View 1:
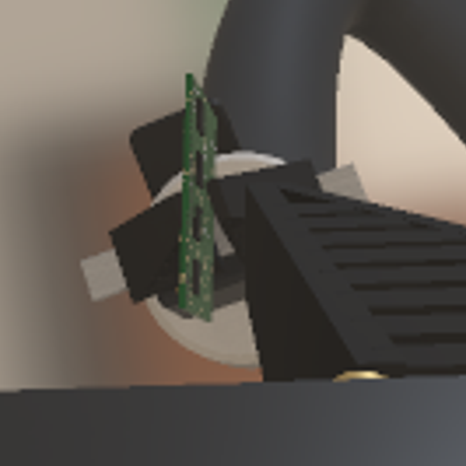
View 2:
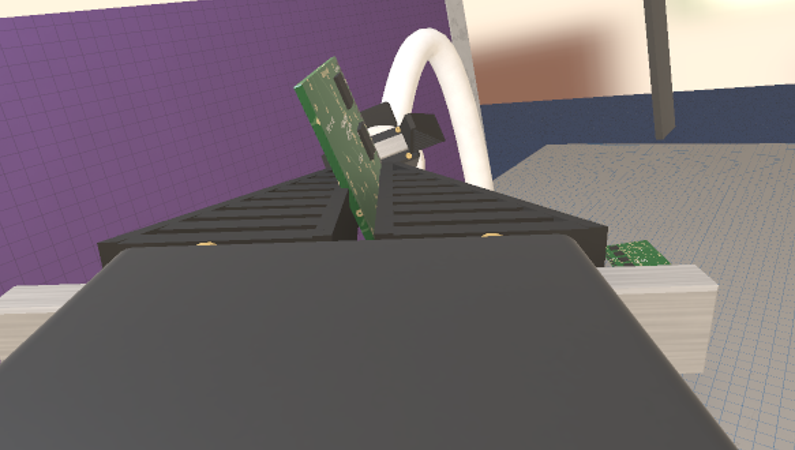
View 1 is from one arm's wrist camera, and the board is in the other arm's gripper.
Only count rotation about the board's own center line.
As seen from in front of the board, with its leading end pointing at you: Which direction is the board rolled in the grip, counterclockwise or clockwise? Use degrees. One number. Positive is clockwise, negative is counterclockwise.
+21
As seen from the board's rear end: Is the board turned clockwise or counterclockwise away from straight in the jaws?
counterclockwise
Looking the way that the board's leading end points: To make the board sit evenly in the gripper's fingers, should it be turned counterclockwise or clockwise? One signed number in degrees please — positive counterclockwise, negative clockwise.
-21
